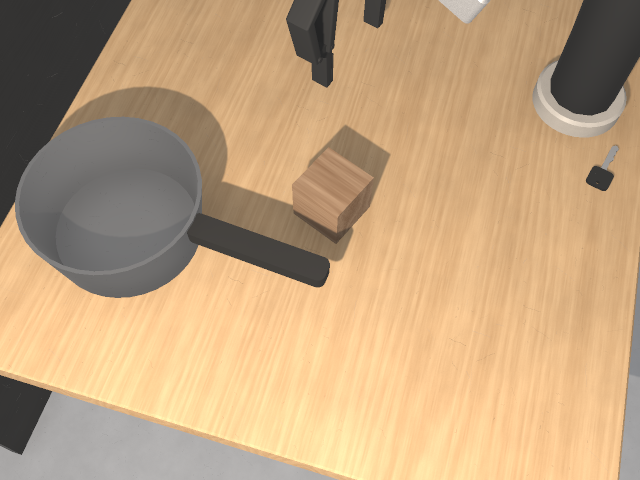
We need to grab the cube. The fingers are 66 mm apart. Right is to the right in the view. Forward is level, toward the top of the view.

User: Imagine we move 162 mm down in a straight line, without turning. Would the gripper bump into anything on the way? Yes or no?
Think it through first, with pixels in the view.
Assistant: Path of the gripper's tip: [348, 50] to [341, 163]
Height above the table: 151 mm to -12 mm
After 100 mm, a finger hits the cube at [324, 151].
Answer: Yes
